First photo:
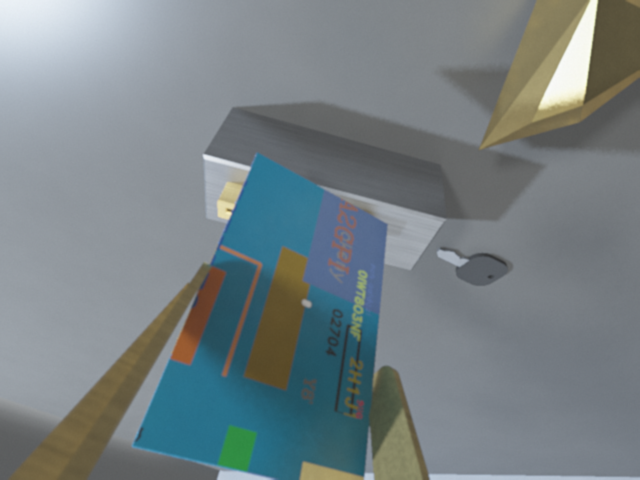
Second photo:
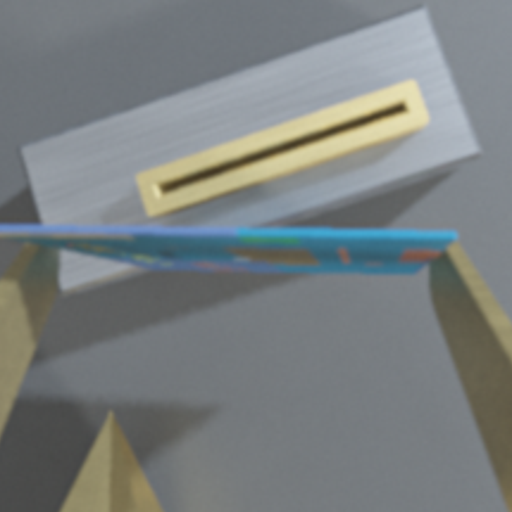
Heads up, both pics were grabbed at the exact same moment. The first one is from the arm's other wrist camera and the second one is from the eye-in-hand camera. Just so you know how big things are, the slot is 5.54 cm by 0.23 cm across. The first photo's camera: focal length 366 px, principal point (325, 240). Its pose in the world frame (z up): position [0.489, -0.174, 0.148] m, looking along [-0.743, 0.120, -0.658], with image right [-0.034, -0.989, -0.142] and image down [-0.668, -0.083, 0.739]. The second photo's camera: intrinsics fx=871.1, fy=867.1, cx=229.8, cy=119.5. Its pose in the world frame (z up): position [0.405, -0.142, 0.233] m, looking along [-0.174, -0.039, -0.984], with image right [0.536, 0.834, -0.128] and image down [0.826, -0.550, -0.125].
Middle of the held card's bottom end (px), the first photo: (326, 190)
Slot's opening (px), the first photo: (294, 228)
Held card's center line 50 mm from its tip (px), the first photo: (295, 321)
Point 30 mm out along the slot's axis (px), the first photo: (277, 290)
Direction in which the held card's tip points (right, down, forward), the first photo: [0.17, -0.79, 0.58]
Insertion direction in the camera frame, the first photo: [0.14, -0.74, 0.66]
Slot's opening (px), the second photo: (280, 148)
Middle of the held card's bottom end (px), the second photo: (280, 270)
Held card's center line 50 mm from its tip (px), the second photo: (249, 253)
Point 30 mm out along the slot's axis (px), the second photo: (268, 133)
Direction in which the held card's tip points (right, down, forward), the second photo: [0.15, 0.22, 0.96]
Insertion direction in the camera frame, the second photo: [0.13, 0.12, 0.98]
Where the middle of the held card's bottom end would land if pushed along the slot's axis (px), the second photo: (281, 270)
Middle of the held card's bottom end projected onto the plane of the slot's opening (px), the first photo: (326, 189)
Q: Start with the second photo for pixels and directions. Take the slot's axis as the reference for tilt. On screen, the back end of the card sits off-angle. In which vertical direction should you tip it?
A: Down
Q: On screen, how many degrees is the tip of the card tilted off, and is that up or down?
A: 5.5°, down
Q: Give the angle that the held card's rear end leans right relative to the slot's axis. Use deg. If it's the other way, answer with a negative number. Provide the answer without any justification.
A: -1.3
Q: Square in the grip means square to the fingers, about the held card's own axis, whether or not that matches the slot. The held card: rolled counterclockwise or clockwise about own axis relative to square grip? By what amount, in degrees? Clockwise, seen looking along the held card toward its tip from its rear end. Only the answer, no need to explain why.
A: Clockwise, 0.5 degrees
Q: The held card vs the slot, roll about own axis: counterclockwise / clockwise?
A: Clockwise
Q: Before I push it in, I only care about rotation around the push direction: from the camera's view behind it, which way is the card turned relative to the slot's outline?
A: Clockwise
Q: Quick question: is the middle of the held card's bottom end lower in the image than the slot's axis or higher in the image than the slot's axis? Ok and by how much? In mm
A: Lower, 25 mm
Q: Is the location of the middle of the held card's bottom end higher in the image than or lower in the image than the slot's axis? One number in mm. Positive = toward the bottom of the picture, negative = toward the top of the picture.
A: 25
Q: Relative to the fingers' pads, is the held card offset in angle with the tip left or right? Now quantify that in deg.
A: Right, 7.8 degrees
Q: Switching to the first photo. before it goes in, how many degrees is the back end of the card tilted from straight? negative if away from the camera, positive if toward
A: -5.6°
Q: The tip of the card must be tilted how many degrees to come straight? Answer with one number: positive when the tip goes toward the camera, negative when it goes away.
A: -5.6°
